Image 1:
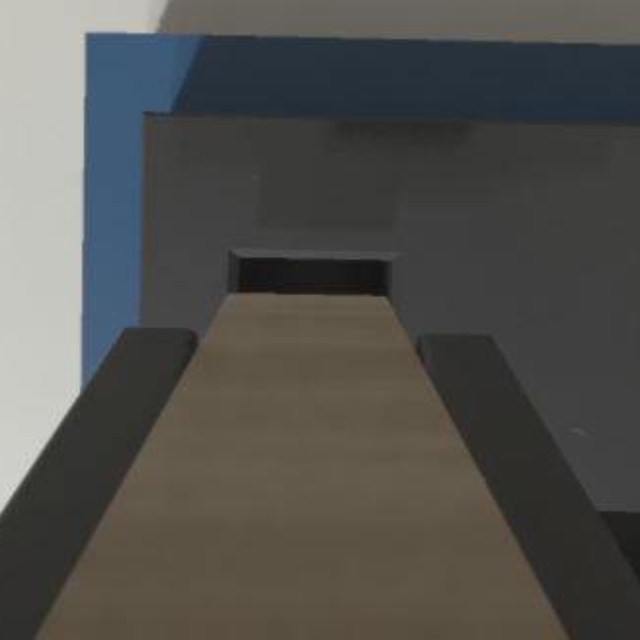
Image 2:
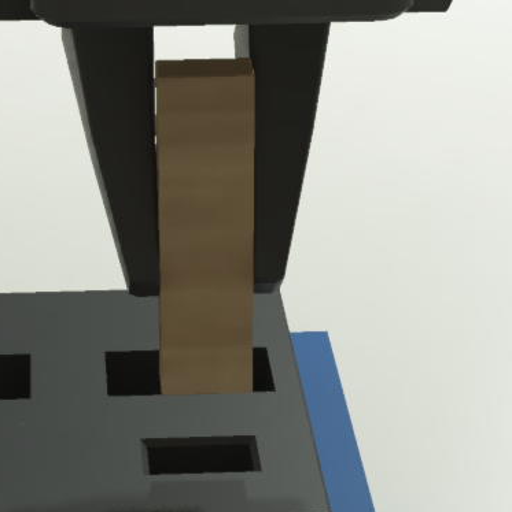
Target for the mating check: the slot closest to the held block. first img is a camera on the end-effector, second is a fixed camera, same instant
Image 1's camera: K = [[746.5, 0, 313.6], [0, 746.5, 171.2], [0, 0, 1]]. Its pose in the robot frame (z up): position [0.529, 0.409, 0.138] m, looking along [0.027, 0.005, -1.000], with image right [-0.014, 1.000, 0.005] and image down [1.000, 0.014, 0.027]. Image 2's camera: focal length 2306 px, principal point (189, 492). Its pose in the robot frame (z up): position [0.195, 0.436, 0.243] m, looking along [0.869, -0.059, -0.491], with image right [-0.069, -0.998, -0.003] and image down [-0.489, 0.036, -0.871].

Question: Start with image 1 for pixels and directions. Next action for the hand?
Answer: It's lined up and straight, so slide it straight in.
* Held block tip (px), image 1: (306, 336)
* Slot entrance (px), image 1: (314, 307)
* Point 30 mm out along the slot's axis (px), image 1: (316, 389)
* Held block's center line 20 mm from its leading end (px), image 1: (305, 405)
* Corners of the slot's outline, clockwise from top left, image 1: (237, 258), (393, 261), (391, 356), (236, 353)
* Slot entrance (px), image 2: (200, 454)
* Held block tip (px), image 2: (205, 384)
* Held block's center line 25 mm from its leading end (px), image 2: (205, 249)
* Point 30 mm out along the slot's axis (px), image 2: (200, 297)
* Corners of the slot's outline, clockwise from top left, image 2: (146, 441), (249, 438), (254, 468), (149, 471)
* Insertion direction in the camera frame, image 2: [0.00, 0.87, 0.49]
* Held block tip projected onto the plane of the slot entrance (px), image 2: (205, 454)
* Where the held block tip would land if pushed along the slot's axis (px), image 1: (306, 307)
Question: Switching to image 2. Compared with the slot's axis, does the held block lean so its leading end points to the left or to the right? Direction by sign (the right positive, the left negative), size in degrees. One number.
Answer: 0
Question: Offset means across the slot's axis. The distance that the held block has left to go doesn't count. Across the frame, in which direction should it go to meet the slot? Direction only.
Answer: left
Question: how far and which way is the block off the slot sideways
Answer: 0.9 mm right
